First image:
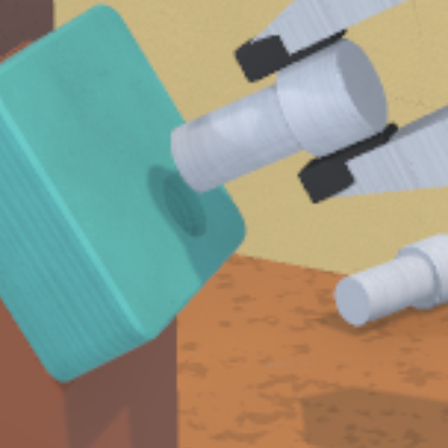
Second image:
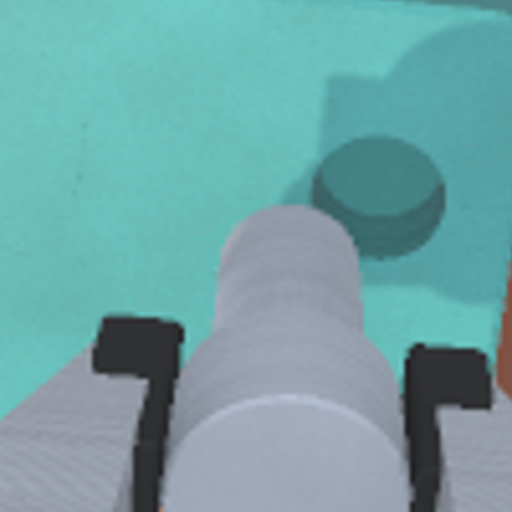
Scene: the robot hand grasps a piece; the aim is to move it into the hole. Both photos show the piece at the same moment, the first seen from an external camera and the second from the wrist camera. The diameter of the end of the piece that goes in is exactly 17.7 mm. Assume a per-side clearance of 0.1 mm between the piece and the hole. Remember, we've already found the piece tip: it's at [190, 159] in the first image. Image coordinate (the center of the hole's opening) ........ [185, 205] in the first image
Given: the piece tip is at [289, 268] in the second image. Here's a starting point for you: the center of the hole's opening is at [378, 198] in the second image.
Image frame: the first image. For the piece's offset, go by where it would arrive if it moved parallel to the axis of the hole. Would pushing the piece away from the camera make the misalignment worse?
No
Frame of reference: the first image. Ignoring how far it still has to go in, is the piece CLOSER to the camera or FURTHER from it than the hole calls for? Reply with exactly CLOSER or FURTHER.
CLOSER
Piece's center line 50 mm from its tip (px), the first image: [361, 85]
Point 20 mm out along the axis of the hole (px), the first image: [247, 172]
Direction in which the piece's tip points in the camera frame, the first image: [-0.84, 0.34, 0.42]
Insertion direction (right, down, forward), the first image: [-0.81, 0.41, 0.43]
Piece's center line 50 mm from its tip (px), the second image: [286, 502]
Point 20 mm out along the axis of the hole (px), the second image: [373, 266]
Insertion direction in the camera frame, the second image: [0.04, -0.41, 0.91]
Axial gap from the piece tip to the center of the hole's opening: 11 mm
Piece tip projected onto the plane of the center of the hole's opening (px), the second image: [296, 230]
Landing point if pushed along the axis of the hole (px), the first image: [155, 178]
